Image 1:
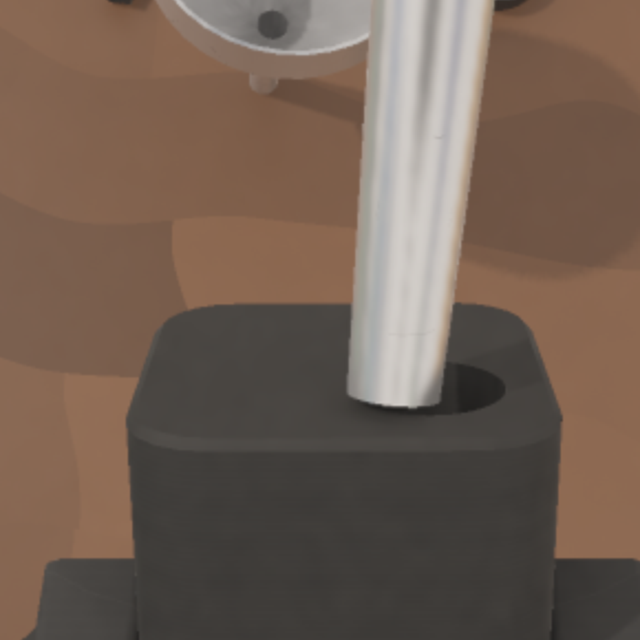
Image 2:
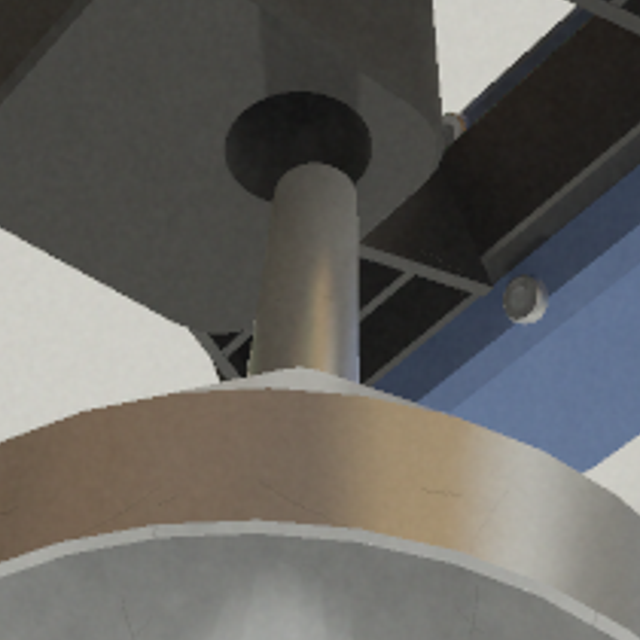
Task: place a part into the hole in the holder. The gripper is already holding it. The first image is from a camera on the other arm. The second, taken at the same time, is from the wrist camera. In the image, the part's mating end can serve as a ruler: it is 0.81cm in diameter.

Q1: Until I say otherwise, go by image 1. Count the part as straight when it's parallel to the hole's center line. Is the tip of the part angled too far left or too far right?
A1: Too far left
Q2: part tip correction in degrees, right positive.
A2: 4.9
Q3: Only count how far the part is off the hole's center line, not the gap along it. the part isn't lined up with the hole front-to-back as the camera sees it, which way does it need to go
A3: back, away from the camera
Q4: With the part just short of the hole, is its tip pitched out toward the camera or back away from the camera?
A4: Out toward the camera
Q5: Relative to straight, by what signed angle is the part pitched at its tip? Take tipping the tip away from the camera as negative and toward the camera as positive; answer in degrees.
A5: +9.2°
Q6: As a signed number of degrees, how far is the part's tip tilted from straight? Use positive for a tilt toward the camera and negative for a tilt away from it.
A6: +9.2°
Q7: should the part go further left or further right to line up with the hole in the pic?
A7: further right
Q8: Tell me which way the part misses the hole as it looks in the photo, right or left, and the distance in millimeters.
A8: Left, 2 millimeters
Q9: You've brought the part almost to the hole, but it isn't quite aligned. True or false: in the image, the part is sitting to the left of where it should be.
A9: True
